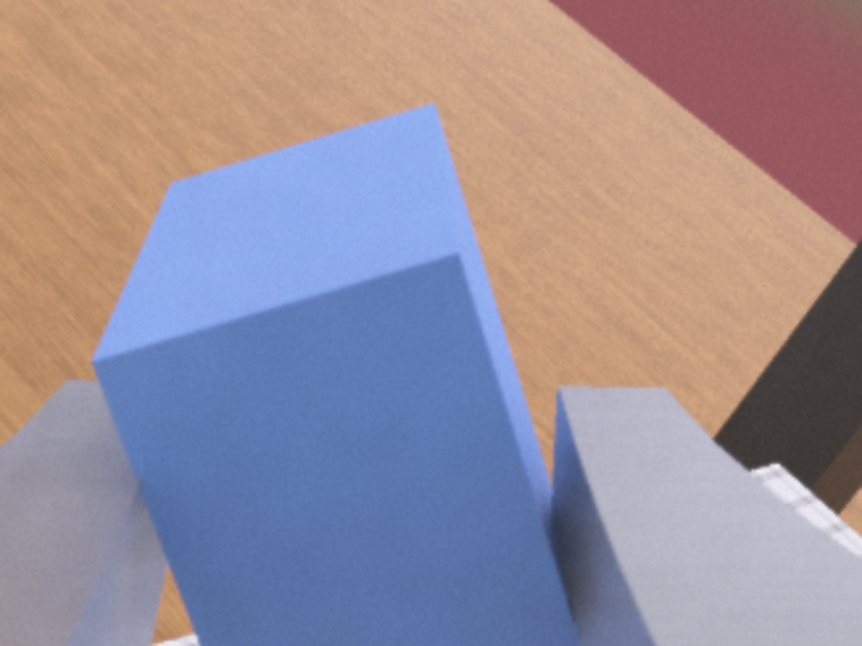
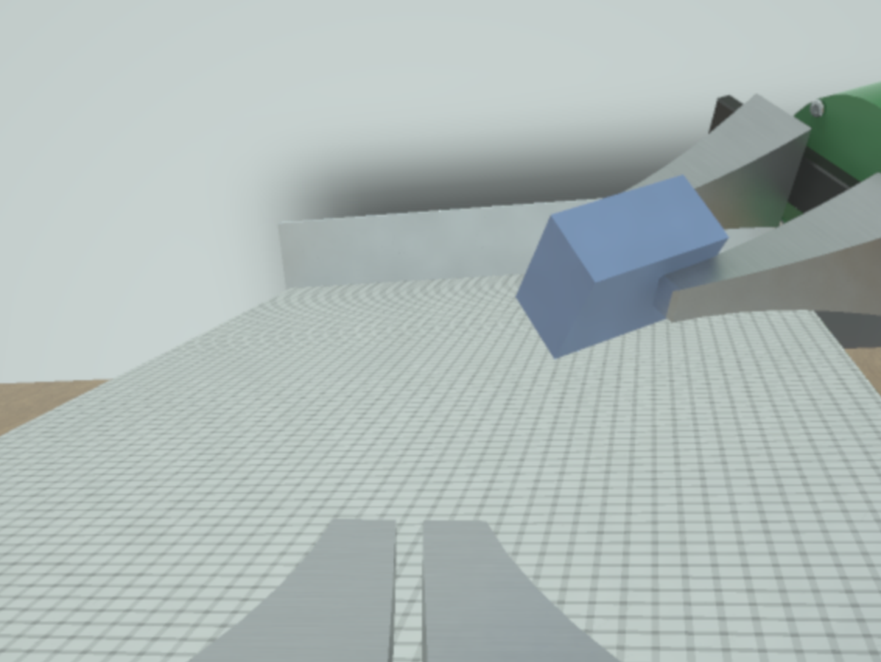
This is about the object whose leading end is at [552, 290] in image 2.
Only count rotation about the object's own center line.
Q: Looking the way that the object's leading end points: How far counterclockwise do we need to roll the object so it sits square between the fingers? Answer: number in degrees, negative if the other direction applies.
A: -18.1
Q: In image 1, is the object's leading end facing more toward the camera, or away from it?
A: away
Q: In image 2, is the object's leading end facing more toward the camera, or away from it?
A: toward
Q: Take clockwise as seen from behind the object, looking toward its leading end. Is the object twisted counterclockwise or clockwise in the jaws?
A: counterclockwise
